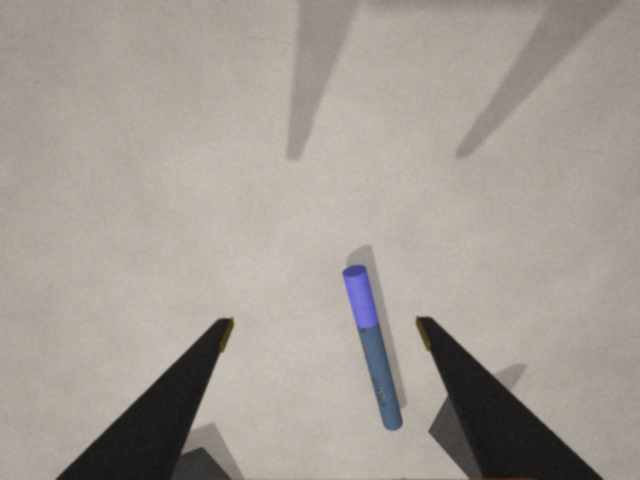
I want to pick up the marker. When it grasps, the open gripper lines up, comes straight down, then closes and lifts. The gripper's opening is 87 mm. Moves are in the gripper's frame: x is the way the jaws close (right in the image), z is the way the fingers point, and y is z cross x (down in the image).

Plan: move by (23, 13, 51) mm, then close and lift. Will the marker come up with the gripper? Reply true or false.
false

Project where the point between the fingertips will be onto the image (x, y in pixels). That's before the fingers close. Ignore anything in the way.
(361, 290)

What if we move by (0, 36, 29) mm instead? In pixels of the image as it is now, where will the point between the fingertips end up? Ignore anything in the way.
(324, 342)

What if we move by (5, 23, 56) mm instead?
(332, 298)

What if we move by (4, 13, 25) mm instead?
(332, 314)

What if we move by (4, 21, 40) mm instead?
(330, 310)
